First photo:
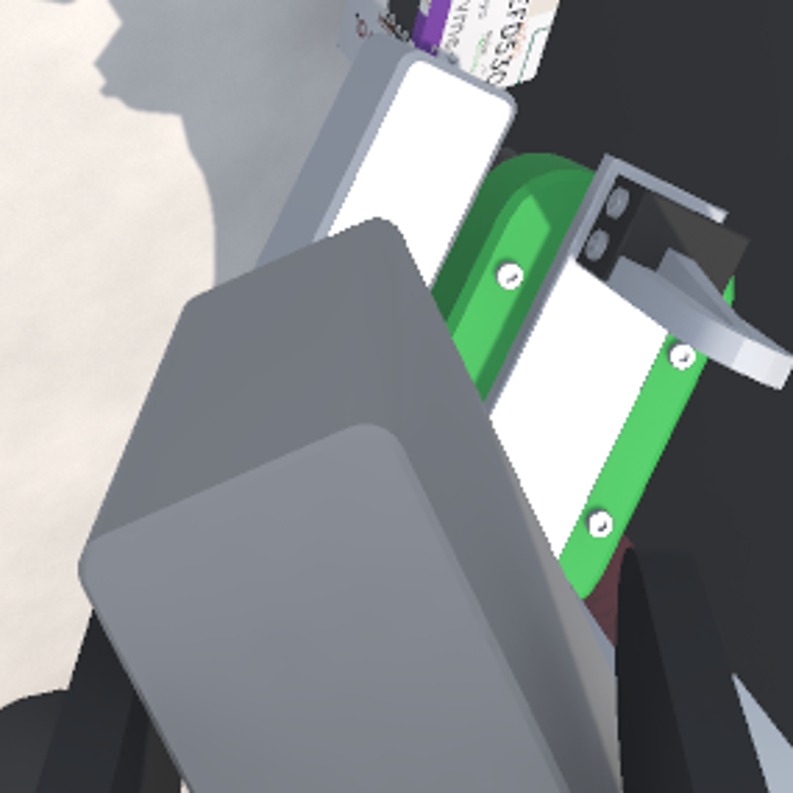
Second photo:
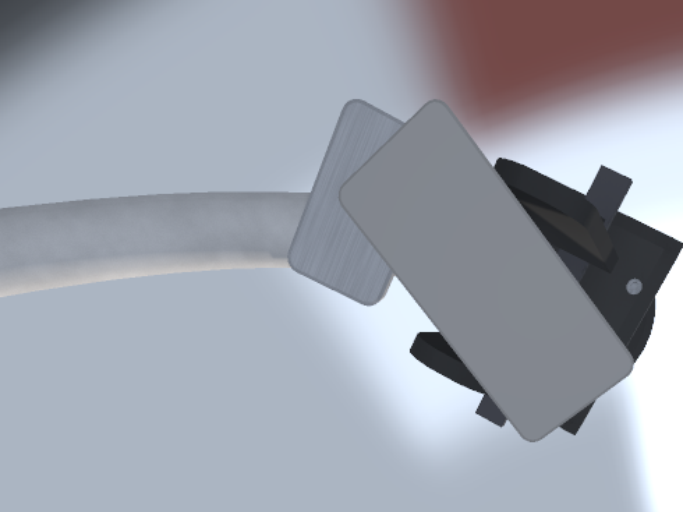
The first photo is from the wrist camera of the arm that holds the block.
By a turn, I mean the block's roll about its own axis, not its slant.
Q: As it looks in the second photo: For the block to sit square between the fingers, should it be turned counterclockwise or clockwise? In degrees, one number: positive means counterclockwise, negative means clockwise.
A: 24.8
